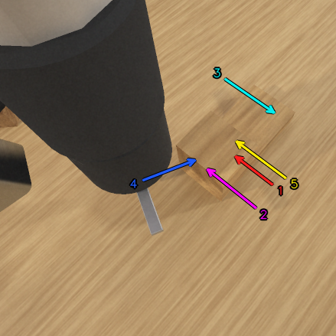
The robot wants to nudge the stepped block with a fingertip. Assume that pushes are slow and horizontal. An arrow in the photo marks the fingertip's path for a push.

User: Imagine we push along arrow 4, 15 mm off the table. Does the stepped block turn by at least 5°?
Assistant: No
